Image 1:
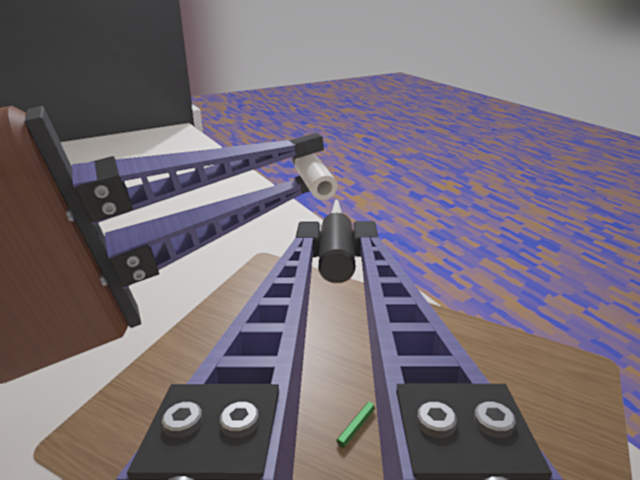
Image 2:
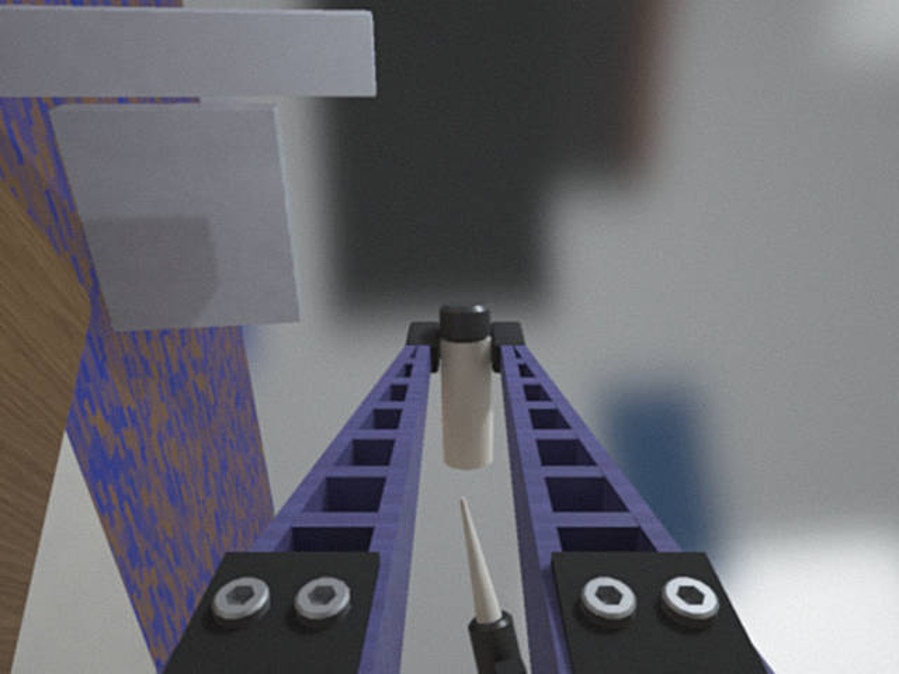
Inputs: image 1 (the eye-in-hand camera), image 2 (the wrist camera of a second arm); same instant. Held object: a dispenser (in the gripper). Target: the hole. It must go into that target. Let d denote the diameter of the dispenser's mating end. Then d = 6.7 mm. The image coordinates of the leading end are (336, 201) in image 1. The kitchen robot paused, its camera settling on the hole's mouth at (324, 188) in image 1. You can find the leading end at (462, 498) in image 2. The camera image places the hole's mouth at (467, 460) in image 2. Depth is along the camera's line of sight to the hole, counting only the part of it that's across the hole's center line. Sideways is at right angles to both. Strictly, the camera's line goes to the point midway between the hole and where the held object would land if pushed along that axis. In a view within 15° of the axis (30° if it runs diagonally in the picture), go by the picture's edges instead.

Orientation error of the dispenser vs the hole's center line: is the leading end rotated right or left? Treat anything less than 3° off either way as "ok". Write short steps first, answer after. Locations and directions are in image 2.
Leading end at (462, 498)
30 mm back along its center line: (487, 612)
If it were straight, that would be at (464, 598)
The difference has a component of 22.8 px right
At about 3.73 px/mm, that's 22.8 / 3.73 = 6.1 mm
Its back end leans asin(6.1 / 30) = 12° that way, so its leading end points left
Answer: left

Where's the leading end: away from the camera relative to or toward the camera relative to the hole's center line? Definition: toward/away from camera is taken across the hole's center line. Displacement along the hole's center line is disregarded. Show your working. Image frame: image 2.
Image 2: leading end at (462, 498), hole at (467, 460)
Image 1: leading end at (336, 201), hole at (324, 188)
Let g be the gap along the axis, d the offset away from image 2's camera, and s the offset to the right in image 2
s ≈ -1.7 mm
In image 2 it looks 9.8 mm out along the axis: 0.91 g - 0.41 d = 9.8
In image 1 it looks 0.9 mm across the axis (right is positive): 0.9 d + 0.43 s = 0.9
Solving: g = 11.6 mm, d = 1.8 mm
Answer: away

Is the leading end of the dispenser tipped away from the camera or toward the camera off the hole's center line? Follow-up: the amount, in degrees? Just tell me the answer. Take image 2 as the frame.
away, 18°

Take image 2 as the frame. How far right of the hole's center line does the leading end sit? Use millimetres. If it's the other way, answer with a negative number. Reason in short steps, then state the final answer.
Leading end at (462, 498), hole at (467, 460)
Gap along the axis ≈ 11.5 mm
Pushed straight in, it lands at (461, 457)
Its miss has a component of 6.6 px left
Scale that way ≈ 3.85 px/mm
Offset = 6.6 / 3.85 = 1.7 mm
Answer: -1.7
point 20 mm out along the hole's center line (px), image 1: (338, 207)
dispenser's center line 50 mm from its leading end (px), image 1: (336, 245)
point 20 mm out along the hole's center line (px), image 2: (469, 530)
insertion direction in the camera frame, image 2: [-0.02, -0.98, -0.21]
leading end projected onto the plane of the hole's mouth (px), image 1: (328, 190)
